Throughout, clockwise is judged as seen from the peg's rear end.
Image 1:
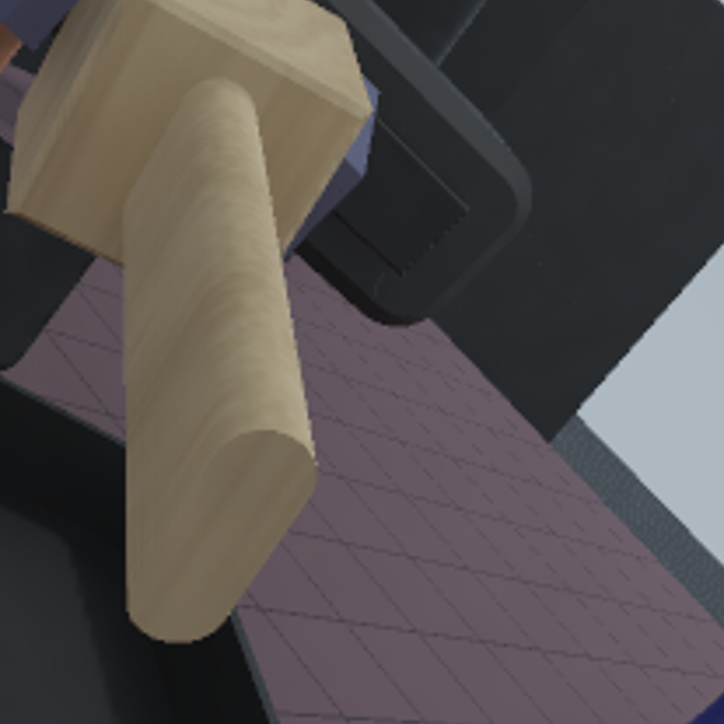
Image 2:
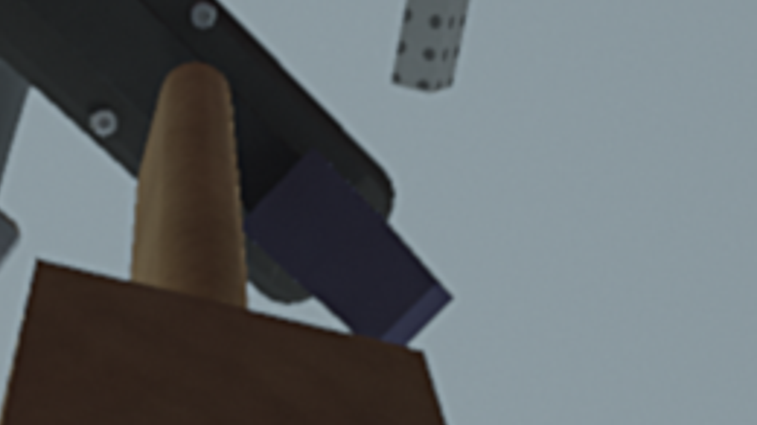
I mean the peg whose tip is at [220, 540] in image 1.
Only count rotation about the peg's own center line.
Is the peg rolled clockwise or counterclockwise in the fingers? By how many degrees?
Clockwise, 14.8°
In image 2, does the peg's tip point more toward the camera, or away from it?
Away
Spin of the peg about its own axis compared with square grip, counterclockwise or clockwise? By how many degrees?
Clockwise, 14.8°
